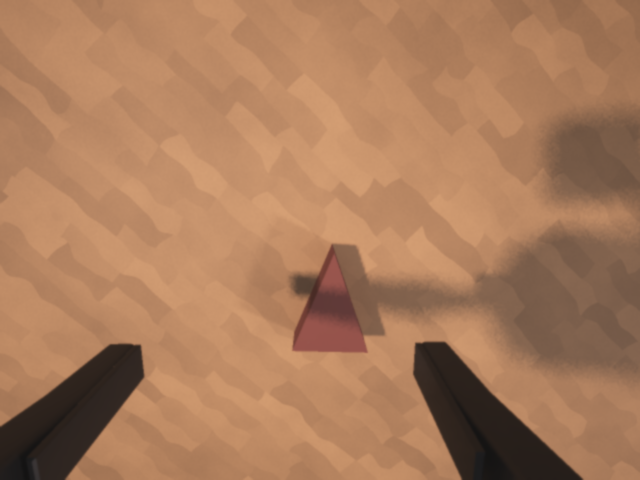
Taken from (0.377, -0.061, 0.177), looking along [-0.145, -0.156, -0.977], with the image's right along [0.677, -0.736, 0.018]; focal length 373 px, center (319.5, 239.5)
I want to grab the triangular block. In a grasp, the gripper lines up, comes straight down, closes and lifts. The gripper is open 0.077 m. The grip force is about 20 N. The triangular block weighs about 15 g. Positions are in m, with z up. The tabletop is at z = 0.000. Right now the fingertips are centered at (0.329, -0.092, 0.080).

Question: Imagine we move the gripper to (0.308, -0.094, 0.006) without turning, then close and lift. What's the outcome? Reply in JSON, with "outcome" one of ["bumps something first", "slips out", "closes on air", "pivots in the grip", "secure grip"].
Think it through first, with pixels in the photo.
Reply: Open fingertips: (189, 312) and (347, 311)
Their height above the table: 0.006 m
Way in: a finger hits the triangular block at (350, 314).
Answer: {"outcome": "bumps something first"}

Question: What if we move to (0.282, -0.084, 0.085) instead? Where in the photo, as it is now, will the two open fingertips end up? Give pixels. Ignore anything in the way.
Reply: (14, 466) and (285, 462)

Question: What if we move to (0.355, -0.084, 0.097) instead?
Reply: (150, 302) and (490, 300)

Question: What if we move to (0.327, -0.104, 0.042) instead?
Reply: (208, 332) and (405, 331)

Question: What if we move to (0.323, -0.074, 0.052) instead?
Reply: (128, 301) and (346, 300)

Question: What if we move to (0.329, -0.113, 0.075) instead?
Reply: (207, 393) and (456, 391)

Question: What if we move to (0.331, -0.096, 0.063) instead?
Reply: (180, 338) and (412, 337)
